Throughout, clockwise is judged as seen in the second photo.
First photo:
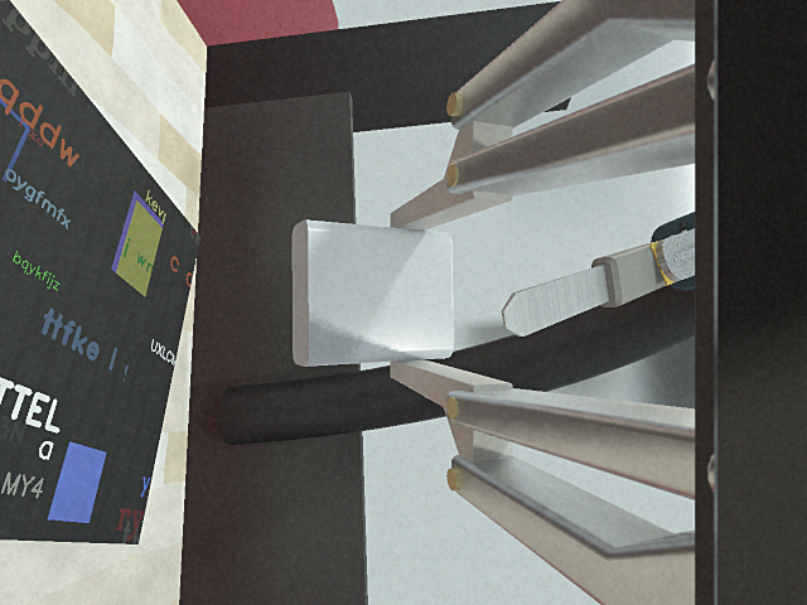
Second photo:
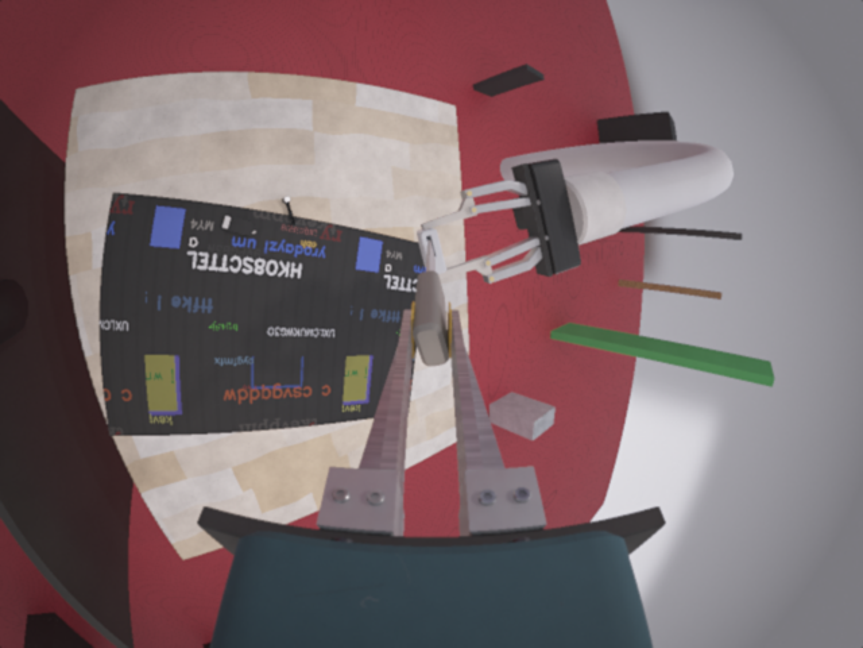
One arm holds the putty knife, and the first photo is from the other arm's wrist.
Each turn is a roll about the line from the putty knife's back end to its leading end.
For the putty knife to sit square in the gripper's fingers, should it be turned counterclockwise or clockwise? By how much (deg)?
14.4° clockwise

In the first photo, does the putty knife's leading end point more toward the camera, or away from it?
toward

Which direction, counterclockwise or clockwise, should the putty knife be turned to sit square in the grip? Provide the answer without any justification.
clockwise
